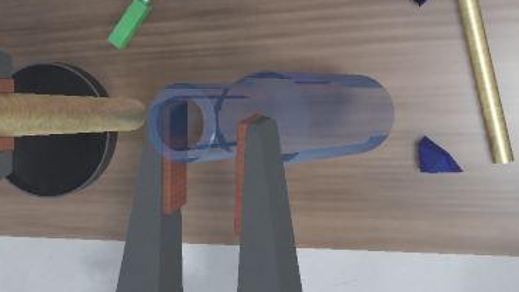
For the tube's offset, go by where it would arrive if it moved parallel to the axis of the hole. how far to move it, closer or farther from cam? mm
closer, 6.4 mm
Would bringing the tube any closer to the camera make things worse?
No
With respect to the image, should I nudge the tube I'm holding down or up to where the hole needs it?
down
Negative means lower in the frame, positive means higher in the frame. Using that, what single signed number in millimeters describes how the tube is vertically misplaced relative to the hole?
+2.6 mm
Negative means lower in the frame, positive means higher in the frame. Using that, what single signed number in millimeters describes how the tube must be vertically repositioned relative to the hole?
-2.6 mm
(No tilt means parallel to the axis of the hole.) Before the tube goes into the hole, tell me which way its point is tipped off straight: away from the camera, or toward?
Away
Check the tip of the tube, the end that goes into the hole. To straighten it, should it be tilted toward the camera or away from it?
Toward the camera
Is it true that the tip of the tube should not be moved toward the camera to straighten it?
No
